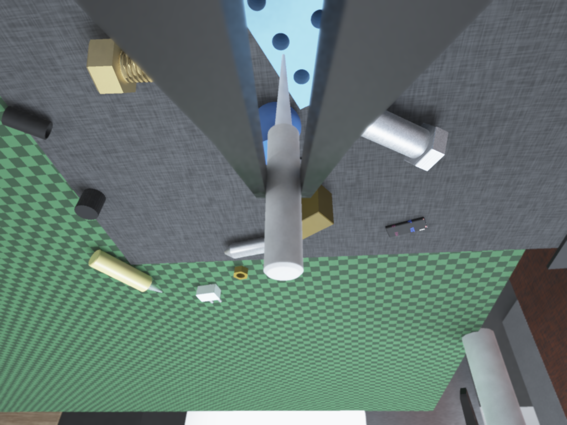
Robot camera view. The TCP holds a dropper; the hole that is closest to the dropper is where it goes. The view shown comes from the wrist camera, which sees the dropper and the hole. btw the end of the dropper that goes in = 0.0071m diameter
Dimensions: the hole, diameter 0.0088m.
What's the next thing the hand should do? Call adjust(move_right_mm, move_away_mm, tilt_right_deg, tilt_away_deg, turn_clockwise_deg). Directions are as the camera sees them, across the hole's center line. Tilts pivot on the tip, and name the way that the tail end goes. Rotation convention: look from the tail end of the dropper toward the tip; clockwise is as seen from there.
adjust(-1.8, 3.1, -2, -8, 0)

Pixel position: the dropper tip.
(283, 55)

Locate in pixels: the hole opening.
(280, 41)

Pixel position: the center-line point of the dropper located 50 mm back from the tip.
(283, 136)

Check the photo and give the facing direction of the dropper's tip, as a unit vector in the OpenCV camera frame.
[0.00, -0.84, 0.54]

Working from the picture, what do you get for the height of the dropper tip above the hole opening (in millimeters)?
19.5 mm

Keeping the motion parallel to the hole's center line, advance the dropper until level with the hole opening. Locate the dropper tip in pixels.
(284, 35)

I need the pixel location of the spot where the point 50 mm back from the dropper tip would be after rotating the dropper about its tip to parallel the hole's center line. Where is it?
(279, 121)

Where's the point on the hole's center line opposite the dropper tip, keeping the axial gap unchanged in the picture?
(279, 61)
